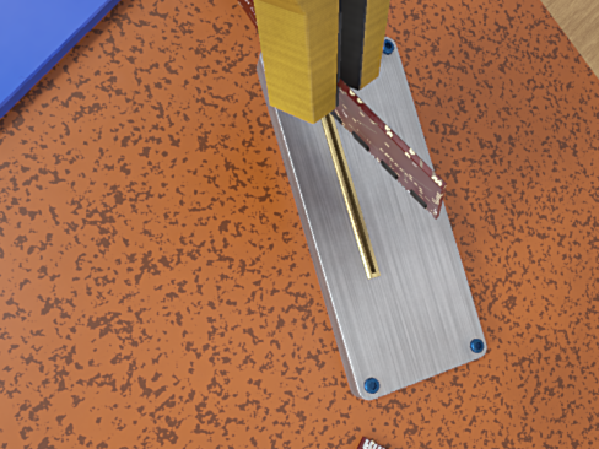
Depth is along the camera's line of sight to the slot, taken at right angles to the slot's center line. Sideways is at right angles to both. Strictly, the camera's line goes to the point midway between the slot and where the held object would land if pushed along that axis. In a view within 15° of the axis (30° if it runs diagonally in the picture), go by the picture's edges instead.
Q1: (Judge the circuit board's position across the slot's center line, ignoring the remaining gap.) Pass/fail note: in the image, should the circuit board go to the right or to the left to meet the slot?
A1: To the right

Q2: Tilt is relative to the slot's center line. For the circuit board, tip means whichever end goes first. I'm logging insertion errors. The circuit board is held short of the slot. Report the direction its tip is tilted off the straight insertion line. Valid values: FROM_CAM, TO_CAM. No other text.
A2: FROM_CAM

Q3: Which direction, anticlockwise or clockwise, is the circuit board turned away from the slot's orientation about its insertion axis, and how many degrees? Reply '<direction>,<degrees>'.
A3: anticlockwise,27

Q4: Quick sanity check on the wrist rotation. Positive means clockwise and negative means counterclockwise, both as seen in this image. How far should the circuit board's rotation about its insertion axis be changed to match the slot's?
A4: 27°

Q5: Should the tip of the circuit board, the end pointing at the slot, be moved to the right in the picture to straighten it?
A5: No

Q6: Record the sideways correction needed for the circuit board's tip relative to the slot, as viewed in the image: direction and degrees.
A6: Left, 17°

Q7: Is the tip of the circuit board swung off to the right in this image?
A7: Yes.

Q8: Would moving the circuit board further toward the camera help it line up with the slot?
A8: Yes
